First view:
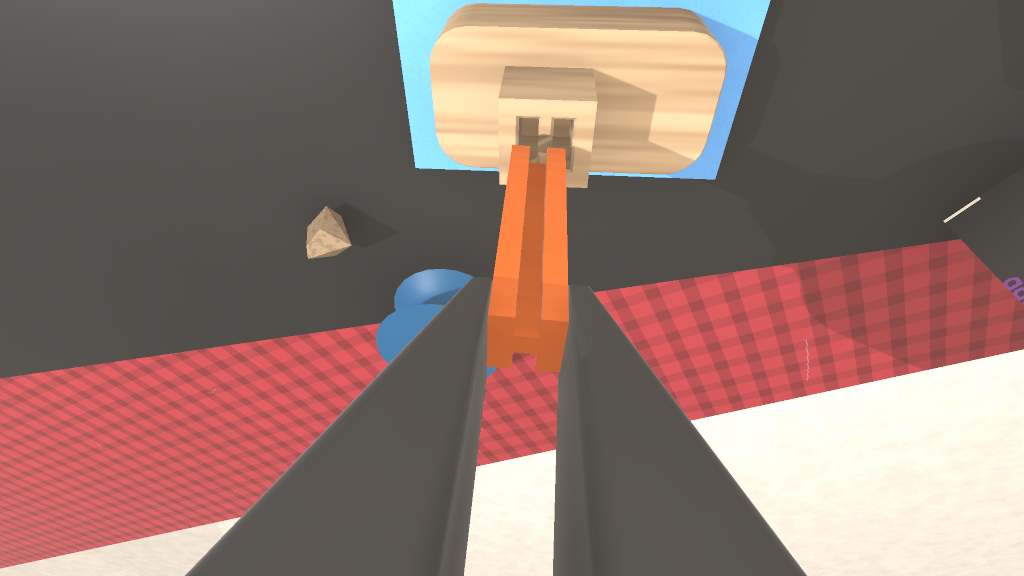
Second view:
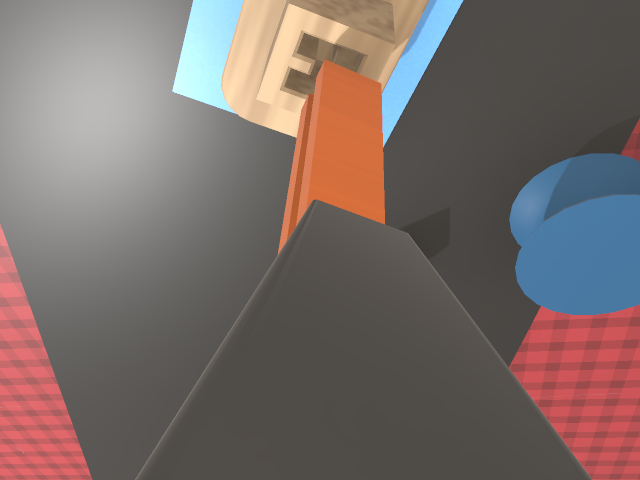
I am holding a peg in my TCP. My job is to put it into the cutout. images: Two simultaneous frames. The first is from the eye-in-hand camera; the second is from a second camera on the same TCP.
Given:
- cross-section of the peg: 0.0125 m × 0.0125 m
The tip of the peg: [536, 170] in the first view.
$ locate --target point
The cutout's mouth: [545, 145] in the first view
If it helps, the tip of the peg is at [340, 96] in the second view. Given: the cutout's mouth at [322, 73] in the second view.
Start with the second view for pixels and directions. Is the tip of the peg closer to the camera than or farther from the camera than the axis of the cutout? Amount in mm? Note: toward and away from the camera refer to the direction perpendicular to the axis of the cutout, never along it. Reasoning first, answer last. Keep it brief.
The second view: leading end at [340, 96], cutout at [322, 73]
The first view: leading end at [536, 170], cutout at [545, 145]
Let g be the gap along the axis, d the offset away from the second view's camera, and s the offset to the right in the second view
s ≈ 4.1 mm
In the second view it looks 4.2 mm out along the axis: 0.47 g + 0.88 d - 0.03 s = 4.2
In the first view it looks -1.8 mm across the axis (right is positive): -0.96 d + 0.27 s = -1.8
Solving: g = 3.5 mm, d = 3.0 mm
Answer: 3.0 mm farther
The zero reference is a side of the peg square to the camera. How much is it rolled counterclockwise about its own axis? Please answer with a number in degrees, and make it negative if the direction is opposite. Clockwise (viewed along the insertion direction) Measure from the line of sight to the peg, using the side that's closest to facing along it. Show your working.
Across its leading end, its midline runs from [312, 85] to [367, 107]
Square to the camera, that would run from [310, 94] to [370, 98]
So it's rolled about 21° clockwise
Answer: -21
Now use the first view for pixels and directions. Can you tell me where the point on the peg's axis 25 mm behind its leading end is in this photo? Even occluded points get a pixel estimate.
[532, 231]
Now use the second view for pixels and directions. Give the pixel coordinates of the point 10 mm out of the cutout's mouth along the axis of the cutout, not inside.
[319, 97]
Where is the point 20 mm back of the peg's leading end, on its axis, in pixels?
[336, 152]
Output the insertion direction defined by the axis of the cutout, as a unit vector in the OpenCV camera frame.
[0.07, -0.67, 0.74]
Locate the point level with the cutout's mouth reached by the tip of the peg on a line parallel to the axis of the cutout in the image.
[341, 88]
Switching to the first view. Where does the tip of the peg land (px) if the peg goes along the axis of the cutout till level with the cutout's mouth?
[537, 163]
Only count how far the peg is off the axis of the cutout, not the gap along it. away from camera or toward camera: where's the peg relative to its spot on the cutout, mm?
away from camera, 4.8 mm
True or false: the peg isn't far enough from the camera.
False
